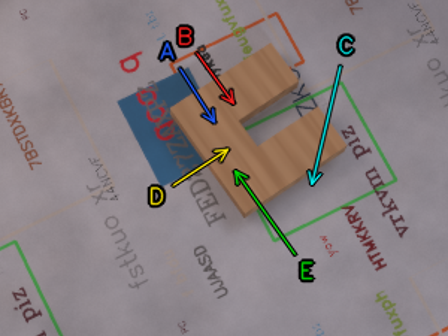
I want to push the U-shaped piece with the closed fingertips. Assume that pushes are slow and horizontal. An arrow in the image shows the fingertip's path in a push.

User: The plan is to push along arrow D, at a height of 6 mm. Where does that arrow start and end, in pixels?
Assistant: From [173, 185] to [227, 149]

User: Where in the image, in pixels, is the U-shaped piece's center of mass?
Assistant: [254, 132]

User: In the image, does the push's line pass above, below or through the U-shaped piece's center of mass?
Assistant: Through it

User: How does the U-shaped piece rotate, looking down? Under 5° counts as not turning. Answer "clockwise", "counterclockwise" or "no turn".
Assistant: no turn
